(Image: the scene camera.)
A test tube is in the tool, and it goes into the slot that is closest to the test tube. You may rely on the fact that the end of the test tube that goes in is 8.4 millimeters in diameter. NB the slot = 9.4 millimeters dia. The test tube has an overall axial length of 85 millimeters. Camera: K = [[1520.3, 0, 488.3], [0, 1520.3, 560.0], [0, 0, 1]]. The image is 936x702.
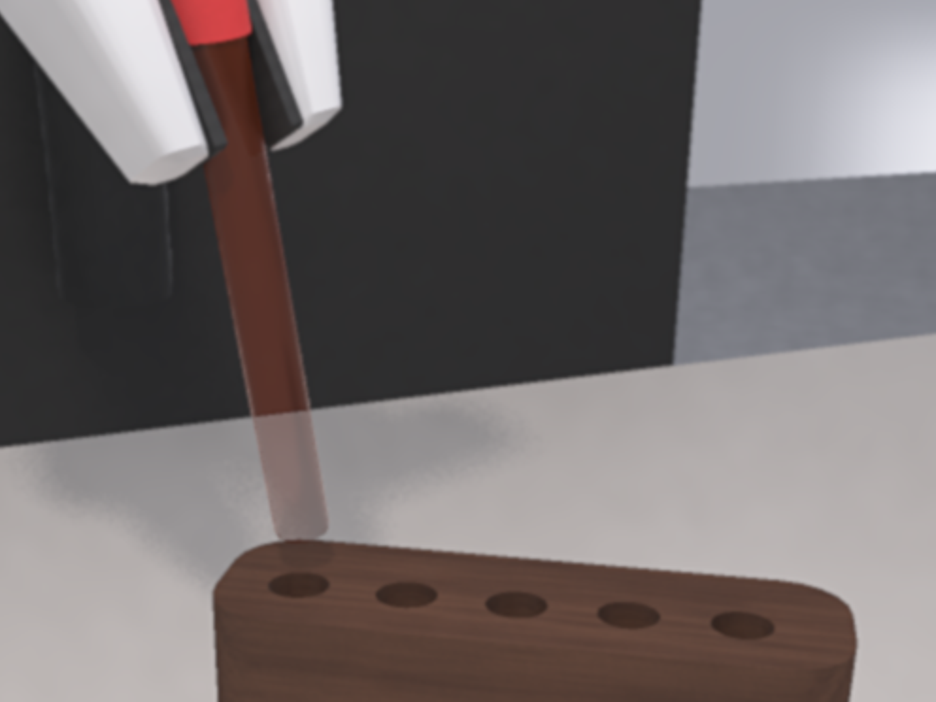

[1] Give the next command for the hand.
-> Tilt the test tube's top 8 degrees right and 5 degrees to the far side, pivoting on its tip. Shift the test tube 1 mm left and 2 mm to the near side. Then push it straight in.
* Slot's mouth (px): [298, 584]
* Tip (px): [302, 531]
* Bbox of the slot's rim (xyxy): [268, 572, 329, 597]
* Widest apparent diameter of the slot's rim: 62 px
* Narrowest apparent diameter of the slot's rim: 25 px
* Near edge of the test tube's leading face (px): [303, 542]
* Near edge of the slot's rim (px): [299, 597]
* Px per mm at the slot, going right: 6.6
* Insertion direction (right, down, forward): [-0.03, 0.92, 0.40]
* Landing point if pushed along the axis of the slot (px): [303, 578]
